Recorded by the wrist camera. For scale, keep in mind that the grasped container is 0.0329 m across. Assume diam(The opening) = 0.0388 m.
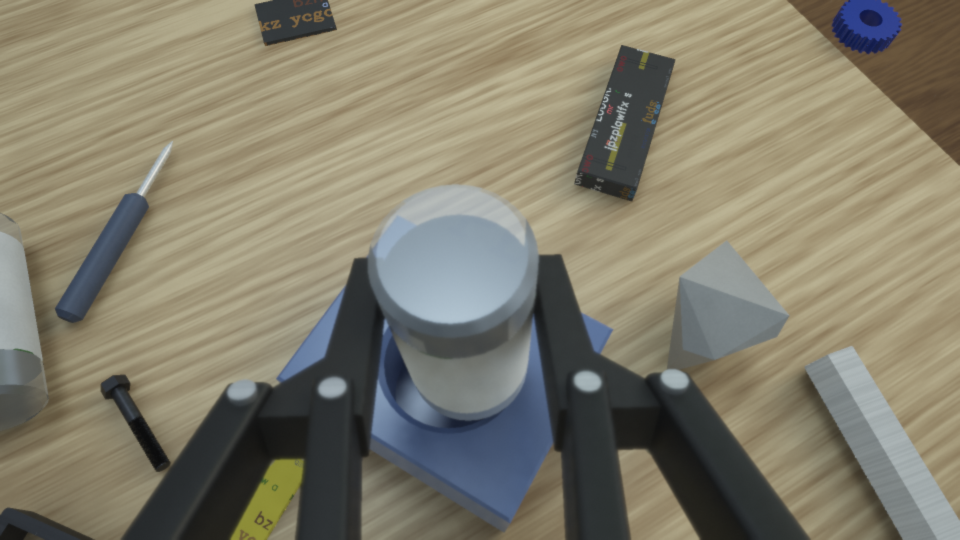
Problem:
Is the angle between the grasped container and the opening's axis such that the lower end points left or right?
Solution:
right
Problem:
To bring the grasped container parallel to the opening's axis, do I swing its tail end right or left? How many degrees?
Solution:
right, 2 deg
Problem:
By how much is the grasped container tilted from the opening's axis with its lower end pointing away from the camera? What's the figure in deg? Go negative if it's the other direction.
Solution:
0
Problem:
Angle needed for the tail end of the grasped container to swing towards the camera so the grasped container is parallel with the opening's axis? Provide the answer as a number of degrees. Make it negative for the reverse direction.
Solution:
0
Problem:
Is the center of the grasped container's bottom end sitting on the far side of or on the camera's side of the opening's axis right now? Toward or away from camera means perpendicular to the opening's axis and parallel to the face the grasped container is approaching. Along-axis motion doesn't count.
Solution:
camera's side
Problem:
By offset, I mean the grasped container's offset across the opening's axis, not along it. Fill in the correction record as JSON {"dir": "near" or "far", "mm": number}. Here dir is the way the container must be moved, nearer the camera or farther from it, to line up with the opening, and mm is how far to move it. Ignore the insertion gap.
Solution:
{"dir": "far", "mm": 2.7}
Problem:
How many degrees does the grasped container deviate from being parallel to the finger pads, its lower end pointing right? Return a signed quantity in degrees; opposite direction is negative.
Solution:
3
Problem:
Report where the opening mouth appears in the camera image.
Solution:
(450,359)
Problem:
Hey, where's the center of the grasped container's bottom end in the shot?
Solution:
(469,364)
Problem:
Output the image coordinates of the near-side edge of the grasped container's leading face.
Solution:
(472,414)
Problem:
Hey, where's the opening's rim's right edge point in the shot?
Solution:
(516,355)
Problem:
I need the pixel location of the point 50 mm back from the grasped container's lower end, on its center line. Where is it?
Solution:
(458,294)
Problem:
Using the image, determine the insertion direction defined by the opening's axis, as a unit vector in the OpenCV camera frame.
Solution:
[-0.01, 0.42, 0.91]
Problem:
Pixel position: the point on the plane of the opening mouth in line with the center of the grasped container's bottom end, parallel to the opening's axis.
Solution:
(469,367)
